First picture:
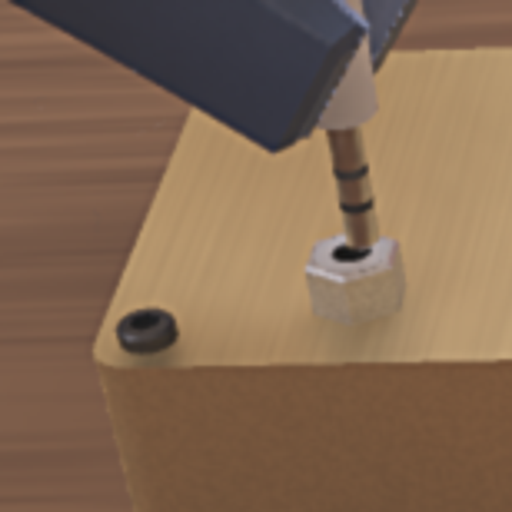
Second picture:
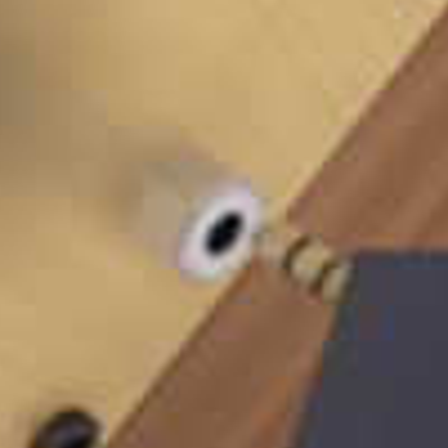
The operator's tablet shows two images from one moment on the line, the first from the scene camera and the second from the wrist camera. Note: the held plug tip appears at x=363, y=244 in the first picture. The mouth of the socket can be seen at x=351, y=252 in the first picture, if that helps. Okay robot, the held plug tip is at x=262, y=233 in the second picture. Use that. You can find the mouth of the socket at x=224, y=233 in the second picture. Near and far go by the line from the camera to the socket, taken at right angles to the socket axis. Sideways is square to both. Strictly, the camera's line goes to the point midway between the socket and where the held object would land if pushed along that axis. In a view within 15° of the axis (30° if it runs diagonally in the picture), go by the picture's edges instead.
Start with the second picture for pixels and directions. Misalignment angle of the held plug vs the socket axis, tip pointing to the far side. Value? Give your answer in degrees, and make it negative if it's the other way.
0
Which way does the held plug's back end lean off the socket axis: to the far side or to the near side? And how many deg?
0 deg
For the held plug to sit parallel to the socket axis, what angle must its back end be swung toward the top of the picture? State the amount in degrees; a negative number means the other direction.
0
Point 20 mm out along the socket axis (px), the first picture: x=317, y=62
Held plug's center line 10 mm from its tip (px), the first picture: x=347, y=150
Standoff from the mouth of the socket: 0.18 cm
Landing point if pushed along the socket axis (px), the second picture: x=247, y=223
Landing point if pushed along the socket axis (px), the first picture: x=366, y=260
